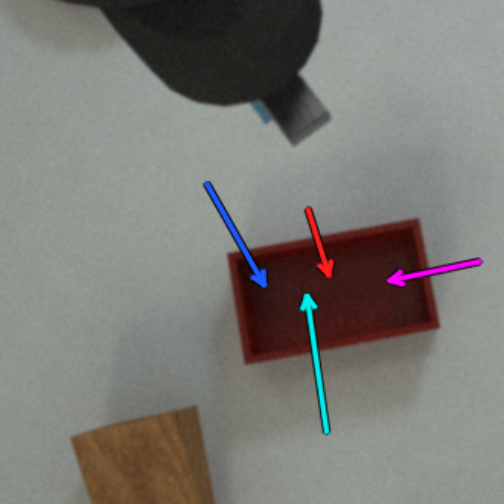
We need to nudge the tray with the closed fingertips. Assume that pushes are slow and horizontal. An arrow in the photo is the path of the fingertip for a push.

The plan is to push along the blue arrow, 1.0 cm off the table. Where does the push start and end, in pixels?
From (207, 184) to (264, 284)

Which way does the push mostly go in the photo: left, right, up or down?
down

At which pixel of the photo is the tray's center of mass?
(335, 293)

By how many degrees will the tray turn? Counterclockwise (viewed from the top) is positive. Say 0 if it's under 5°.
22
